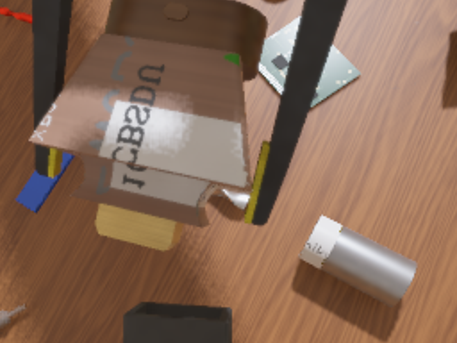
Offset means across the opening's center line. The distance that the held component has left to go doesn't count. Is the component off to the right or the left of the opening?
It's off to the left.
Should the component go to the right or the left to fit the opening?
It should go to the right.
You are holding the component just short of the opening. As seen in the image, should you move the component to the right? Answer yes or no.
Yes
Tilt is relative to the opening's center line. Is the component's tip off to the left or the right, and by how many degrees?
The left, 12°
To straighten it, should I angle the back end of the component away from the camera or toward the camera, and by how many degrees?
Away from the camera, 3 degrees
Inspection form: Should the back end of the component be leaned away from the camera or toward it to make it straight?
The back end should be leaned 3° away from the camera.
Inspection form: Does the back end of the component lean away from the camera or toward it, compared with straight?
The back end leans 3° toward the camera.
